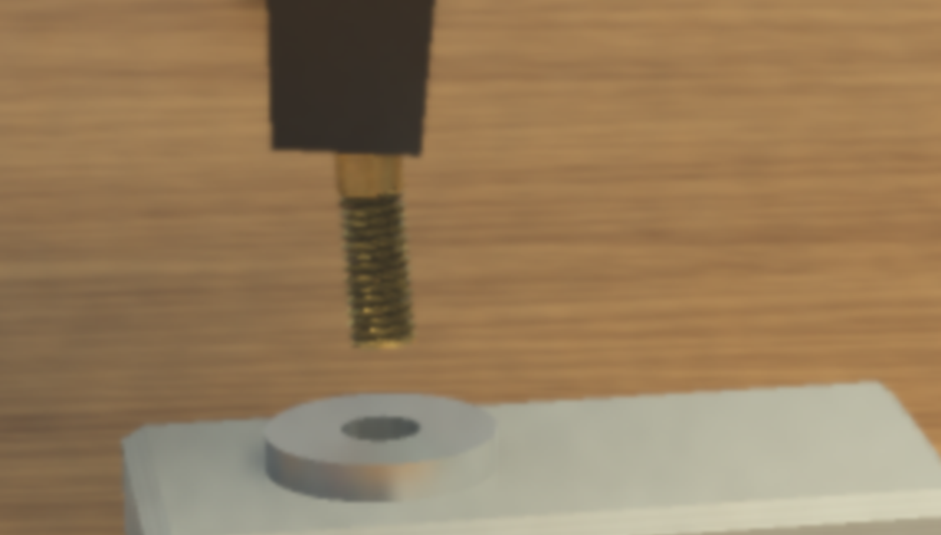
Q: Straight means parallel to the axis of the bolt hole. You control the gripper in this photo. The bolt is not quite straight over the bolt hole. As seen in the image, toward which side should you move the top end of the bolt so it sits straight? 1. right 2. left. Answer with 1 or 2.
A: 1
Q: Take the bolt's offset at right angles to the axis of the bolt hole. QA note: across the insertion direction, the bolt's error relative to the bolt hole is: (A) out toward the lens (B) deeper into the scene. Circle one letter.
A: B
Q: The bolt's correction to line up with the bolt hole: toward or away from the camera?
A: Toward
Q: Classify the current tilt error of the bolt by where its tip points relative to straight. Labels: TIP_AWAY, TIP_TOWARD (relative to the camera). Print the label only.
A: TIP_TOWARD
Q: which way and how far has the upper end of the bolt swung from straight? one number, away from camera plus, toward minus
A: +7°
